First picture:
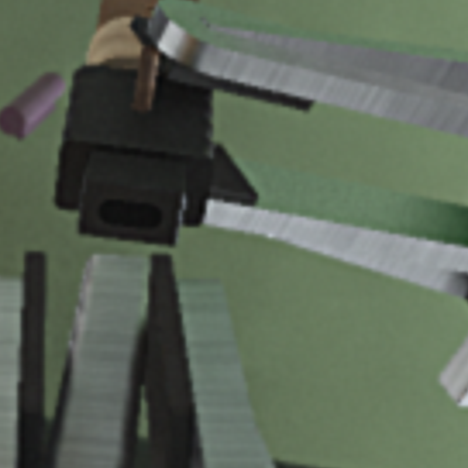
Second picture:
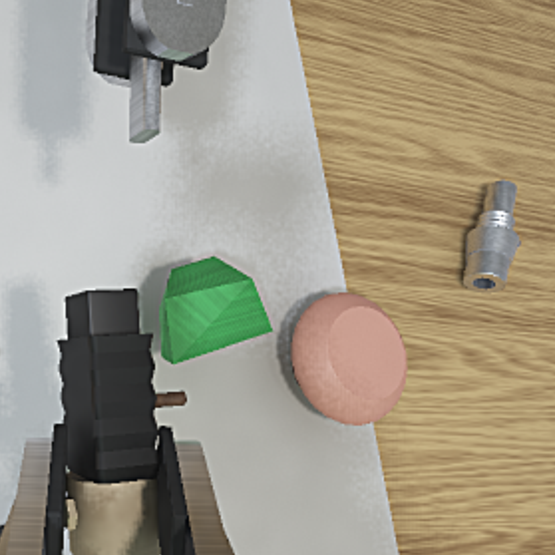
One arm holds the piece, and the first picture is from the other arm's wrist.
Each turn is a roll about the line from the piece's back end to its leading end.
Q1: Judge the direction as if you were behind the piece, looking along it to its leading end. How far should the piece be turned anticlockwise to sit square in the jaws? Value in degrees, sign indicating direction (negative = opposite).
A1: 17

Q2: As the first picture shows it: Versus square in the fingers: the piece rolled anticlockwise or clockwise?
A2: anticlockwise

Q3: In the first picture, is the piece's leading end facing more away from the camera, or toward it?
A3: toward

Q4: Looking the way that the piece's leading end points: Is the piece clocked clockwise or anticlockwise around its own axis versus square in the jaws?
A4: clockwise
